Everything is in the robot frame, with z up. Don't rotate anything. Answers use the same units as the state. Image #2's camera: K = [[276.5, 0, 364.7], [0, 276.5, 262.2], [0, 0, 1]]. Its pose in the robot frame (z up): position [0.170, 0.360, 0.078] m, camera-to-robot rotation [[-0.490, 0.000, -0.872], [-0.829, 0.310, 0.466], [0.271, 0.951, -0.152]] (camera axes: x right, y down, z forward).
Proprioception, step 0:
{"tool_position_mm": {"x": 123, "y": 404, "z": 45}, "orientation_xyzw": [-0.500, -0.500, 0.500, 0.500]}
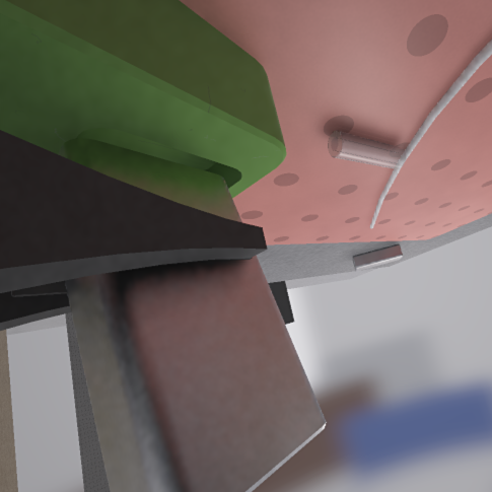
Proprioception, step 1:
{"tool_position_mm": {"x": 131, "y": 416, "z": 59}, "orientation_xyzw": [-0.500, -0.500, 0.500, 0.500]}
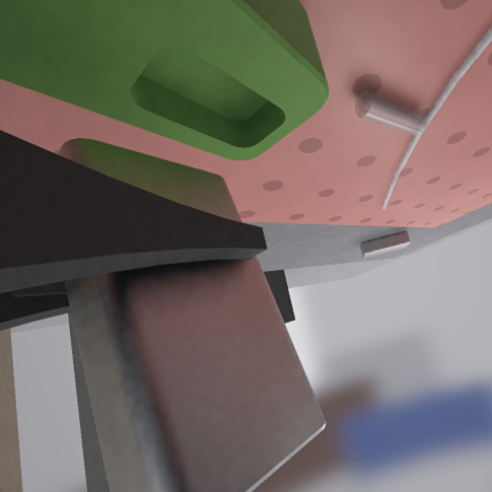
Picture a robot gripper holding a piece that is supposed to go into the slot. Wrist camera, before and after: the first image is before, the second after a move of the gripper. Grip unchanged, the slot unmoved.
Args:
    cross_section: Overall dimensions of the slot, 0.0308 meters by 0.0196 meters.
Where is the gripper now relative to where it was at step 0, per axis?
{"x": 8, "y": 12, "z": 14}
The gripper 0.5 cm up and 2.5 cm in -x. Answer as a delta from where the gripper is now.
{"x": -25, "y": 0, "z": 5}
